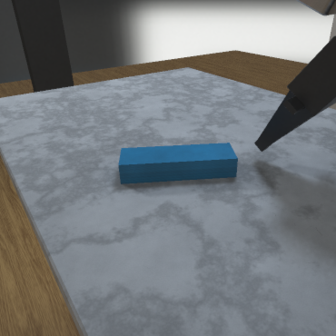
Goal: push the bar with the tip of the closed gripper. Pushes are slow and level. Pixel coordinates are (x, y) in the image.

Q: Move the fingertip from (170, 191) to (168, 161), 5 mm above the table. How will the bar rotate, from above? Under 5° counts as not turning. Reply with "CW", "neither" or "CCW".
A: CW
